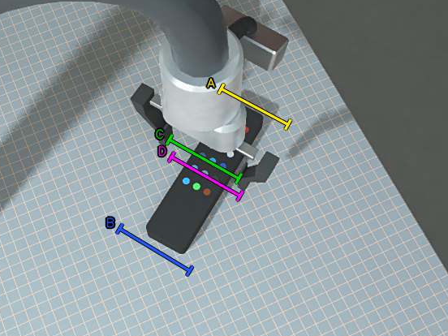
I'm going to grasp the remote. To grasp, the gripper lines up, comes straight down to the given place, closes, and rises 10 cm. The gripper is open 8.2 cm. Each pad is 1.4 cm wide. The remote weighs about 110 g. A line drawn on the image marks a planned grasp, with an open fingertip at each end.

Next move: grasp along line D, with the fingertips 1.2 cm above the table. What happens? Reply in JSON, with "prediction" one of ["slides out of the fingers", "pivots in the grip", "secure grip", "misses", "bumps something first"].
{"prediction": "secure grip"}
